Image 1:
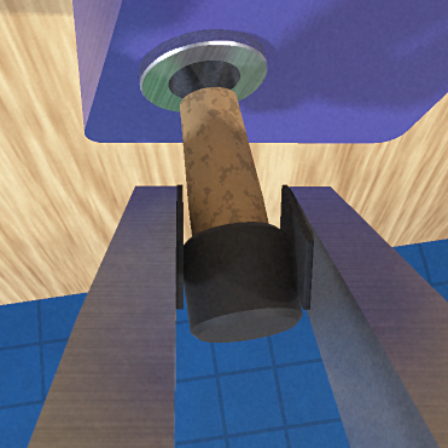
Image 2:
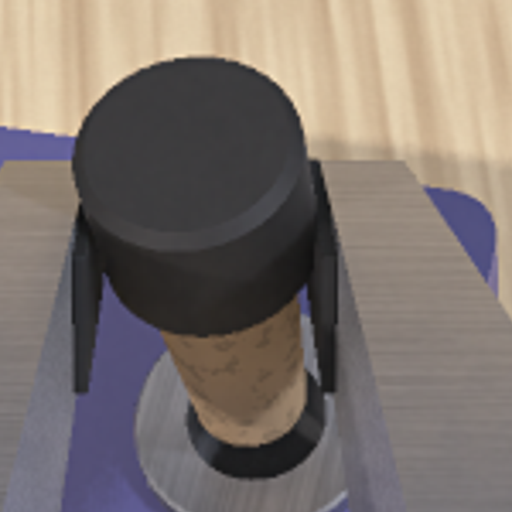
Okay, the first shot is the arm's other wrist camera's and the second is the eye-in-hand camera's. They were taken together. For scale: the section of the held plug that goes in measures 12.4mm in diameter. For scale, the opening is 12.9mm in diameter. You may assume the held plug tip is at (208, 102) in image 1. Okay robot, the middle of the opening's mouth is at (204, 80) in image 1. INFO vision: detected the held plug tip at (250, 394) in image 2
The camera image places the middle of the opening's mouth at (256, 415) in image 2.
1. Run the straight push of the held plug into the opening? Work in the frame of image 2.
Yes. It's lined up and straight, so slide it straight in.
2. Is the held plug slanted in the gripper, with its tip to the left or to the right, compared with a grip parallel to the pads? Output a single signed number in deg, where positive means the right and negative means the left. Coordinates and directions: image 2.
8
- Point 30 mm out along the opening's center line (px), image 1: (231, 239)
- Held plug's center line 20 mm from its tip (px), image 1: (226, 208)
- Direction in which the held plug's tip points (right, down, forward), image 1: [-0.14, -0.90, 0.41]
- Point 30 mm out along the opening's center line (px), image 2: (212, 246)
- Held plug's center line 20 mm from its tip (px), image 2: (221, 281)
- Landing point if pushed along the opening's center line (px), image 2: (256, 417)
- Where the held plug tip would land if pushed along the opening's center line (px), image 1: (204, 80)
